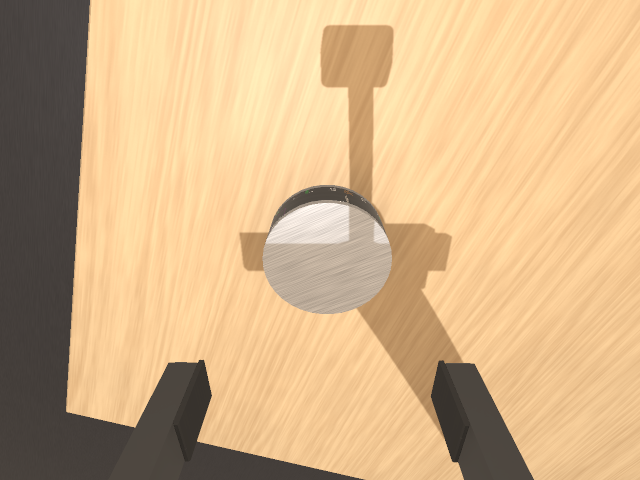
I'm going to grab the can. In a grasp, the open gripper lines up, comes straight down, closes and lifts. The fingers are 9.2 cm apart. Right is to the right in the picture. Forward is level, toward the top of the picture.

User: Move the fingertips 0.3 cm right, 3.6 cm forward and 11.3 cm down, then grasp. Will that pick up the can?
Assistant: No

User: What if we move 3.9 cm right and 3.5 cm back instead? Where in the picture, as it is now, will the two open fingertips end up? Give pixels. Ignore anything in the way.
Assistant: (304, 431) and (507, 432)
